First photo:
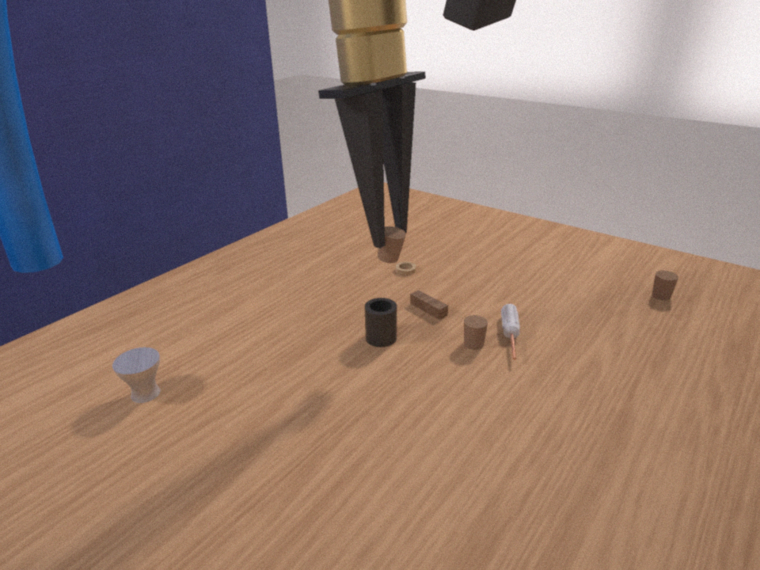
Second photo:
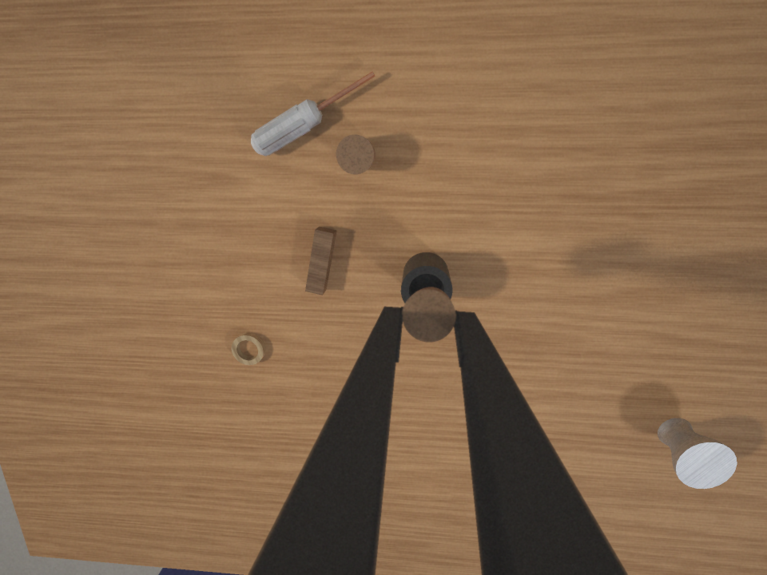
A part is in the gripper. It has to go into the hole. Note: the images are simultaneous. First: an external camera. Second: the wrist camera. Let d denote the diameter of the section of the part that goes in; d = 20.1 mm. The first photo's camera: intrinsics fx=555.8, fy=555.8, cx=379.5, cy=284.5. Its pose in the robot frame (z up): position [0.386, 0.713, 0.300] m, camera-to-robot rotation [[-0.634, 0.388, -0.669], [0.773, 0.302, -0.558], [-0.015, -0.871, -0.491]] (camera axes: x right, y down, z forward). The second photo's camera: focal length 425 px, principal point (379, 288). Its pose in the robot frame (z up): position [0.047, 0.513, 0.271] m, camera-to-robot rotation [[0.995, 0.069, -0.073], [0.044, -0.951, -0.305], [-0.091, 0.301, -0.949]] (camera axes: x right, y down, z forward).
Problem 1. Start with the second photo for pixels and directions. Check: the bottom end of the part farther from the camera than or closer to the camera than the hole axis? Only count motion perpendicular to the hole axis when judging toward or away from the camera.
closer

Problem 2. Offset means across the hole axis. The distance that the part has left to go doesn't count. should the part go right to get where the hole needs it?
no

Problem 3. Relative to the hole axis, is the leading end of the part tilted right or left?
right

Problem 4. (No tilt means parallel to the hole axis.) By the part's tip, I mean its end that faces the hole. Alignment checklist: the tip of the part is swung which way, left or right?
right

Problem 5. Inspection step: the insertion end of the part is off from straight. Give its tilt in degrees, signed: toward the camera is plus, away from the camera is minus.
-11°

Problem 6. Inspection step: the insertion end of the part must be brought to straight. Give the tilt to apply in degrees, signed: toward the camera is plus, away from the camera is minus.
11°
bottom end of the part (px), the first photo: (387, 257)
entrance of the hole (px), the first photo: (380, 306)
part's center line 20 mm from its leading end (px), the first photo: (392, 237)
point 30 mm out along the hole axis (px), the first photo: (380, 277)
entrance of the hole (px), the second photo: (426, 290)
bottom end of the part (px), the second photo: (430, 306)
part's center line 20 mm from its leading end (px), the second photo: (429, 314)
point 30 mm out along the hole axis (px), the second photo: (427, 308)
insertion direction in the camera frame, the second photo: [0.09, -0.30, 0.95]
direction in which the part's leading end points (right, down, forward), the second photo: [0.15, -0.11, 0.98]
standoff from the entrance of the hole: 52.0 mm
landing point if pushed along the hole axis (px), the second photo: (428, 275)
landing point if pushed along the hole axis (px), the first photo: (388, 309)
